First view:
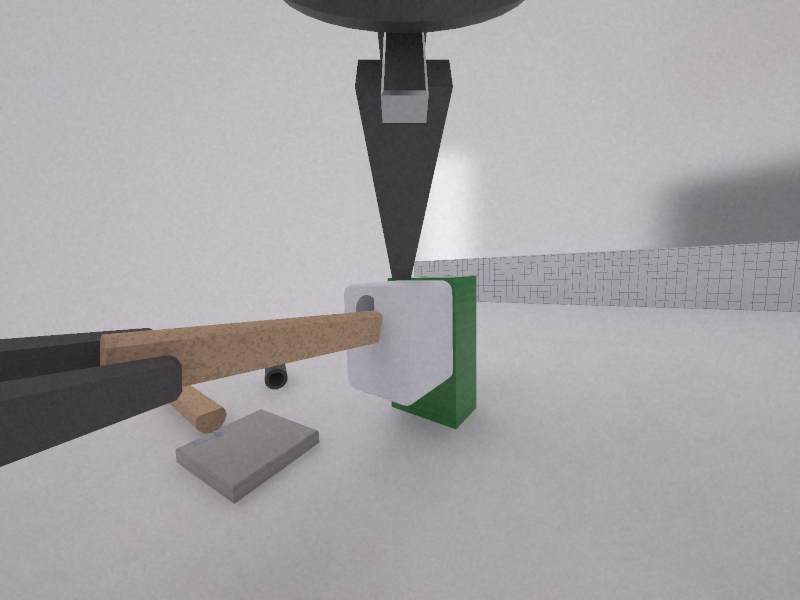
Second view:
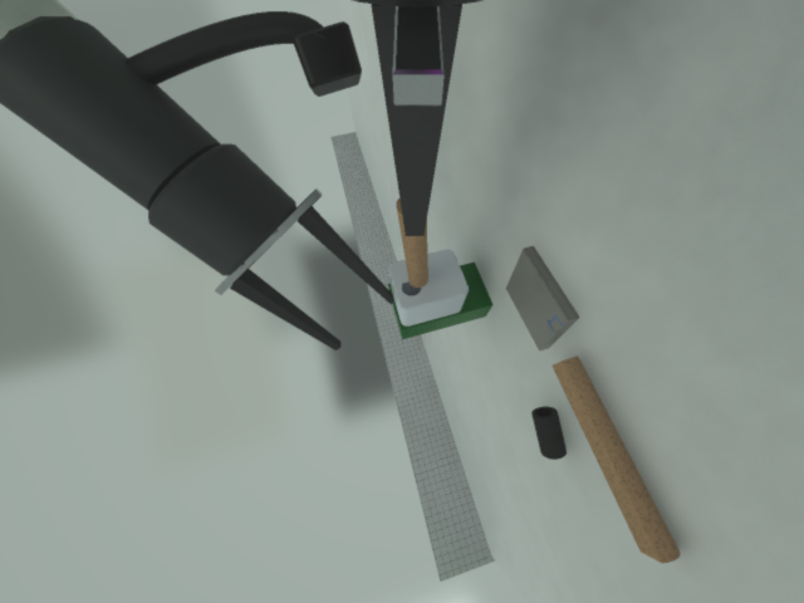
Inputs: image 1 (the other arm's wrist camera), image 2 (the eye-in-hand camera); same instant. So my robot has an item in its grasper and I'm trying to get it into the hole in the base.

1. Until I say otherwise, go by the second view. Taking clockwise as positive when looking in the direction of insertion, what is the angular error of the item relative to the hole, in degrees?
9.9°

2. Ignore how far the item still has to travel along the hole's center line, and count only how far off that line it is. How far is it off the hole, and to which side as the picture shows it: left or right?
6 mm to the right

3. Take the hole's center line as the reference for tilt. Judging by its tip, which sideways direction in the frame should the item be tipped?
Left

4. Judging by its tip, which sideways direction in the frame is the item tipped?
Right

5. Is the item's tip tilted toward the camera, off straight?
No.

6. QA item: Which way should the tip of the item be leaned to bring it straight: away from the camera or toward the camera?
The tip should be leaned 2.0° toward the camera.

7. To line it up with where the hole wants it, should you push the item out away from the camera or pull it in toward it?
Pull in

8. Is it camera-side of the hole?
No.
